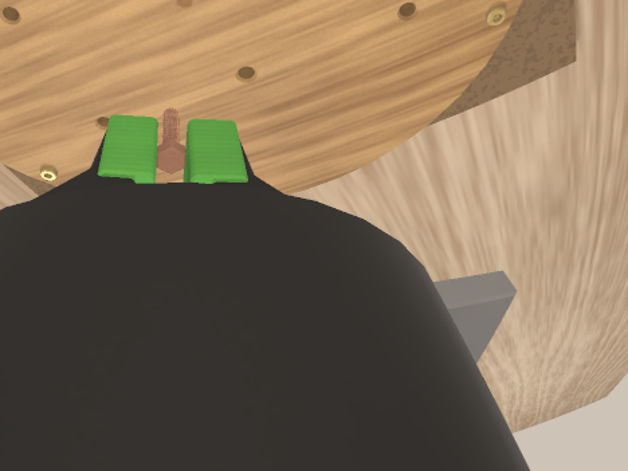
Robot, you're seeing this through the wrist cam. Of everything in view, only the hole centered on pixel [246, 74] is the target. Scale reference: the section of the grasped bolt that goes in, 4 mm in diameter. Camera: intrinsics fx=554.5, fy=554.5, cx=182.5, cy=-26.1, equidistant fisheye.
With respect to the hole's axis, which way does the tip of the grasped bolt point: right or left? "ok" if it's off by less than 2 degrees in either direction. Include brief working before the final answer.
Tip at (170, 114)
20 mm back along its center line: (170, 157)
If it were straight, that would be at (166, 178)
The difference has a component of 5.9 px right
At about 4.48 px/mm, that's 5.9 / 4.48 = 1.3 mm
Its back end leans asin(1.3 / 20) = 4° that way, so its tip points left
=> left
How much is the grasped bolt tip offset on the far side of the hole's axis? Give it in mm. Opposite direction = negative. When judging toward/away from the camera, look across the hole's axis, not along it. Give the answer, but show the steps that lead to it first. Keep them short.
Tip at (170, 114), hole at (246, 74)
Gap along the axis ≈ 19.1 mm
Pushed straight in, it lands at (174, 63)
Its miss has a component of 11.0 px closer to the camera
Scale that way ≈ 2.61 px/mm
Offset = 11.0 / 2.61 = 4.2 mm
=> -4.2
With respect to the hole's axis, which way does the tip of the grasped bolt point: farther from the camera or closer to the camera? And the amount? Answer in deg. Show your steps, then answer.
Tip at (170, 114)
20 mm back along its center line: (170, 157)
If it were straight, that would be at (166, 178)
The difference has a component of 17.5 px closer to the camera
At about 2.65 px/mm, that's 17.5 / 2.65 = 6.6 mm
Its back end leans asin(6.6 / 20) = 19° that way, so its tip points farther from the camera
=> 19 degrees farther
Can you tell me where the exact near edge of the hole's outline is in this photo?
(246, 68)
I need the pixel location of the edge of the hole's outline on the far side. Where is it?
(246, 80)
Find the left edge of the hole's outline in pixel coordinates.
(238, 74)
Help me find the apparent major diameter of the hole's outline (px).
17
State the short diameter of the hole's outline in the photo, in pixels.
12
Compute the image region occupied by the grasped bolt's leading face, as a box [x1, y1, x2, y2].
[163, 107, 178, 121]
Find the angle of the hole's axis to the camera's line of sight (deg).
44
